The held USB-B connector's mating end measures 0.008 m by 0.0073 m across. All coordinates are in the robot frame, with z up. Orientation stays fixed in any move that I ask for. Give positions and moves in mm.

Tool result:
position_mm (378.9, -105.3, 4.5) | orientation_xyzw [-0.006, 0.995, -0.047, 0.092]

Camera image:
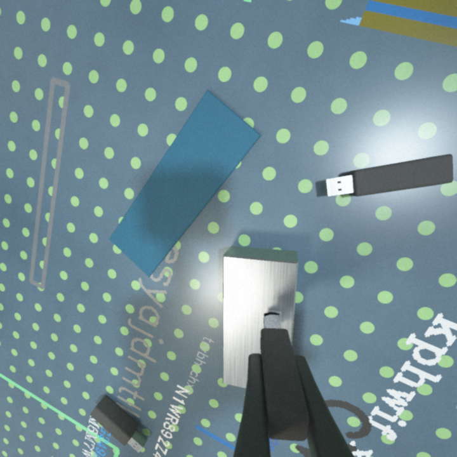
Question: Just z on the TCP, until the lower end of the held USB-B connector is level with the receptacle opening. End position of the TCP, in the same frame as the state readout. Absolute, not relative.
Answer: (378.9, -105.3, 1.0)
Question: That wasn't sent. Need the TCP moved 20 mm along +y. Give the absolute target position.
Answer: (378.9, -85.3, 4.5)
